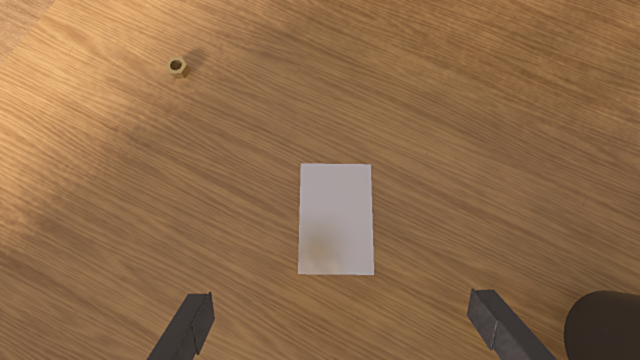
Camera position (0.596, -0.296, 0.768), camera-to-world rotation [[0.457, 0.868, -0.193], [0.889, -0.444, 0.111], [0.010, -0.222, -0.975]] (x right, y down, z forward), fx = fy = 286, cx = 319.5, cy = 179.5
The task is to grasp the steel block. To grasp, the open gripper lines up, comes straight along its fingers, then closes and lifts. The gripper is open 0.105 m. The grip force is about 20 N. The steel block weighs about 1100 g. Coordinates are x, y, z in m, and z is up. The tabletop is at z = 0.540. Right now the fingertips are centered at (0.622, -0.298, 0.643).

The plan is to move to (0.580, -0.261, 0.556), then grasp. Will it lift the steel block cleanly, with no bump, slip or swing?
Yes.

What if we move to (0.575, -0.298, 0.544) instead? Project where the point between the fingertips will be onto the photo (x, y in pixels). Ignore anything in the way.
(302, 220)

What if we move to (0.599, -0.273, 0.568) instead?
(348, 233)

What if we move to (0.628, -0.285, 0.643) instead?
(375, 302)

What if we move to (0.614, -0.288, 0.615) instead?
(347, 268)
